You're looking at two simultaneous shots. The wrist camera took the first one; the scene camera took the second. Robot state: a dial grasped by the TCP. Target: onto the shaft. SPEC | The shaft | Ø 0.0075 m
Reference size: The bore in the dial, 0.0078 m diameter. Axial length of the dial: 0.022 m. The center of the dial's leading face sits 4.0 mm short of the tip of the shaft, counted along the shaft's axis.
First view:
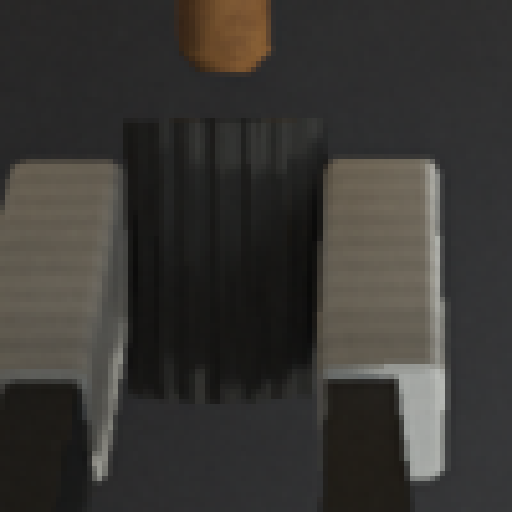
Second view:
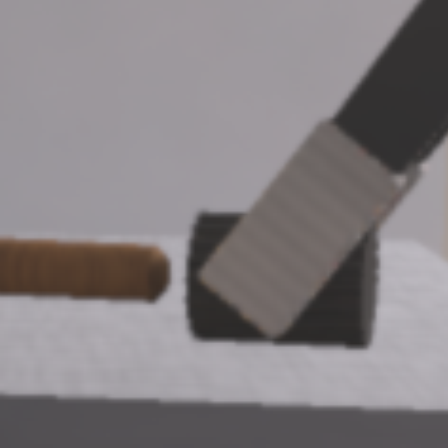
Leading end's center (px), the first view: [225, 119]
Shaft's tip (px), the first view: [224, 70]
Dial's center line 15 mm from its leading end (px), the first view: [228, 299]
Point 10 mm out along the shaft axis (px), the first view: [226, 192]
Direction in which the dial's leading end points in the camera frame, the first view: [-0.01, -1.00, -0.06]
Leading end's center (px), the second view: [197, 276]
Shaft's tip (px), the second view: [167, 274]
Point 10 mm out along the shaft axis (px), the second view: [244, 278]
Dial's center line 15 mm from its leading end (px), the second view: [313, 281]
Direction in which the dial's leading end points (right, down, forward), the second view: [-0.99, -0.05, 0.16]
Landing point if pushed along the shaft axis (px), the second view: [167, 274]
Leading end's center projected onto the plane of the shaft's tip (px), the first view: [224, 70]
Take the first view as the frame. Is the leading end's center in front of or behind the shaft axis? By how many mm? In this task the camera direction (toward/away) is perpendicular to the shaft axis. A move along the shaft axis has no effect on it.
0.0 mm
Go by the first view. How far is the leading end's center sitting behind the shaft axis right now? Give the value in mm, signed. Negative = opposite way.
0.0
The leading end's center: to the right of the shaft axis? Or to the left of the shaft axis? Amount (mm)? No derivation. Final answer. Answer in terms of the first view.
0.0 mm
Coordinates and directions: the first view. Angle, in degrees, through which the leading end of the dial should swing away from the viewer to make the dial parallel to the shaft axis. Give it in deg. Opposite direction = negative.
0
